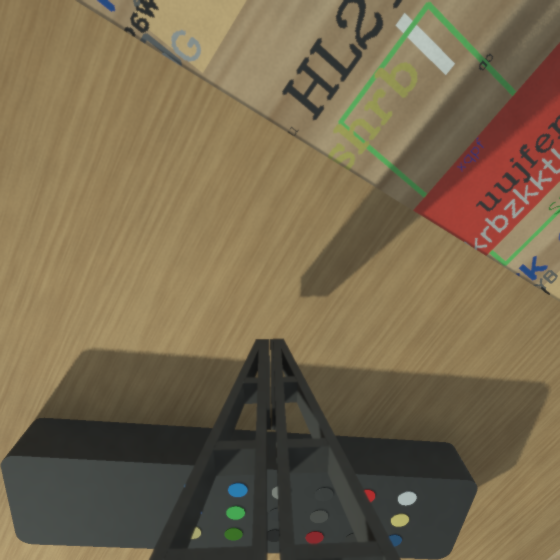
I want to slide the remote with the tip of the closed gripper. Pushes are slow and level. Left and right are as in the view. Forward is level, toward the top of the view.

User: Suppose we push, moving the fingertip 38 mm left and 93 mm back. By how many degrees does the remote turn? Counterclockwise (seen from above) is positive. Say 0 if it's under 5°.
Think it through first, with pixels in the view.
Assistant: The push goes from (269, 347) to (181, 538).
In the view, it goes mostly down.
The center of mass is at (247, 491).
The push's line passes left of the center of mass.
Pushing down, left of the center of mass, turns it counterclockwise.
Answer: 33

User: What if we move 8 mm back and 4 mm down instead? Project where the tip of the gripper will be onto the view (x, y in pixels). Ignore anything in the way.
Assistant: (270, 360)

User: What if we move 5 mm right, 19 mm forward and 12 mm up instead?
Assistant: (288, 312)

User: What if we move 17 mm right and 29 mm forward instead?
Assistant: (323, 264)
